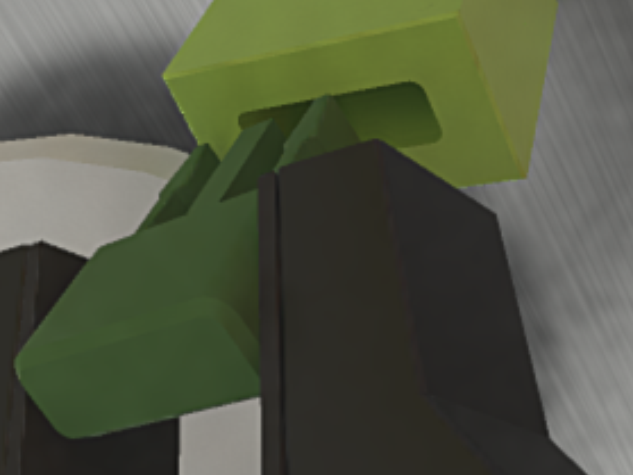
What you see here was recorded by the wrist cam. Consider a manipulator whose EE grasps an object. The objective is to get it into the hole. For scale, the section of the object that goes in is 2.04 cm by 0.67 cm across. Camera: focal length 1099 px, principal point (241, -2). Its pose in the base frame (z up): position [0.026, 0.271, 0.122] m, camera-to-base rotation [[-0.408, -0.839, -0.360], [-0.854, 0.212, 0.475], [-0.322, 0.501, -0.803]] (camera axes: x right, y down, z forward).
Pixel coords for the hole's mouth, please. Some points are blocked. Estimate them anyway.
(336, 127)
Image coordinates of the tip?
(276, 147)
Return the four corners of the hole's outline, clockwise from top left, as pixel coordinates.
(233, 114), (419, 78), (446, 141), (262, 170)
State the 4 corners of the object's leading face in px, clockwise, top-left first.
(193, 147), (330, 92), (364, 146), (226, 196)
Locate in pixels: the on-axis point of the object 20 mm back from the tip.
(202, 267)
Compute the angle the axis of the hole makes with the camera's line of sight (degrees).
40°
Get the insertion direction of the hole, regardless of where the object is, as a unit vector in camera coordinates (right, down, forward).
[0.32, -0.50, 0.80]
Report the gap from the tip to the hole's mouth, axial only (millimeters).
1.5 mm
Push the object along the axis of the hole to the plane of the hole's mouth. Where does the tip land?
(280, 138)
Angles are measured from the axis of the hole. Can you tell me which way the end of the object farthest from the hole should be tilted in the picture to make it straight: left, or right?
Right
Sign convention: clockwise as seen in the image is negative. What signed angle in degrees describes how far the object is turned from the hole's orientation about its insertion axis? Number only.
11
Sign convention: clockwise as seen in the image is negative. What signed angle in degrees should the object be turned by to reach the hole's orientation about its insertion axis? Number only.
-11
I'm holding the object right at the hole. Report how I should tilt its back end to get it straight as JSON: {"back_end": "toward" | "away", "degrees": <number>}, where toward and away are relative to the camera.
{"back_end": "away", "degrees": 3}
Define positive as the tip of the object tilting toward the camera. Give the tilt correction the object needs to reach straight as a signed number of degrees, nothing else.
3
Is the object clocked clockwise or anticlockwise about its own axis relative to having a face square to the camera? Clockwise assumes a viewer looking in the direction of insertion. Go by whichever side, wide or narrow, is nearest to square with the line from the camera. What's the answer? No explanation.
Clockwise
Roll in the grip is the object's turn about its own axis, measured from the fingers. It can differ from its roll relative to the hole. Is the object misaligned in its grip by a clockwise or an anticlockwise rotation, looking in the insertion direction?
Anticlockwise
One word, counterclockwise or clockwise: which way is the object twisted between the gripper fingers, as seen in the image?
counterclockwise
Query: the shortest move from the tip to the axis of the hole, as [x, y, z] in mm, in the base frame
[0.2, -6.8, 0.0]
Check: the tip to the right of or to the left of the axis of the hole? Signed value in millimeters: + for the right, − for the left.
-4.8
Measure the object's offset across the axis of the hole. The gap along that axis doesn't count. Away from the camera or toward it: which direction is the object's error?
Away from the camera.
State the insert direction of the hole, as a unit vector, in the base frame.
[0.00, 0.00, -1.00]
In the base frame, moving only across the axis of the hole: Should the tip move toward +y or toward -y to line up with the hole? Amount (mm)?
-y, 6.8 mm
